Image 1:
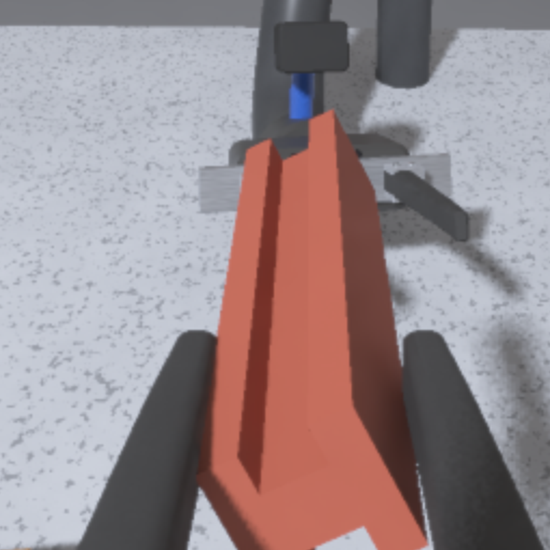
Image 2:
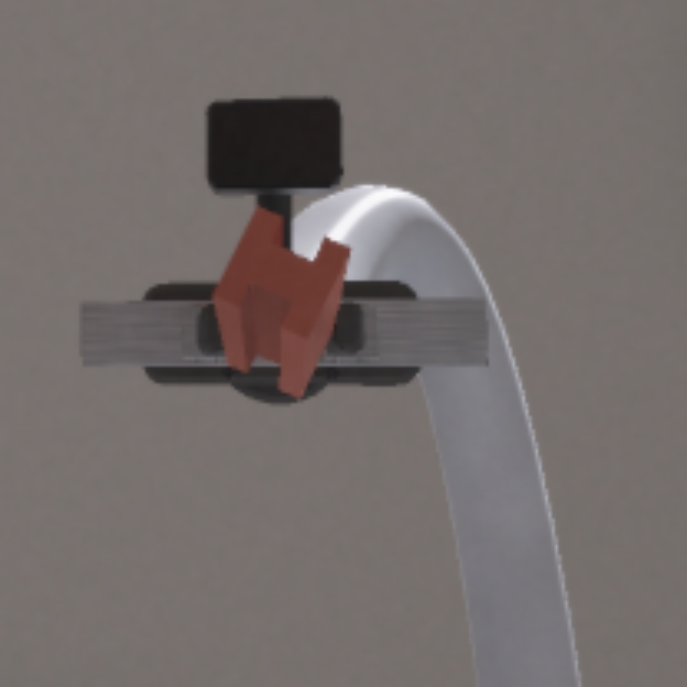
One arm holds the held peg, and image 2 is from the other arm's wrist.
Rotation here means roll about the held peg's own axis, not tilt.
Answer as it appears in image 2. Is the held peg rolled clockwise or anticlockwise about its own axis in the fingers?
clockwise
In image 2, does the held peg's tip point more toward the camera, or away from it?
toward
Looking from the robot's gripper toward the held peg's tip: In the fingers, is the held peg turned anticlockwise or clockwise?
anticlockwise
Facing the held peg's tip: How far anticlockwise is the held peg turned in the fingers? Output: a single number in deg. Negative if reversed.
-26
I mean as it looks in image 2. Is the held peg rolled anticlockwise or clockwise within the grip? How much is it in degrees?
26 degrees clockwise
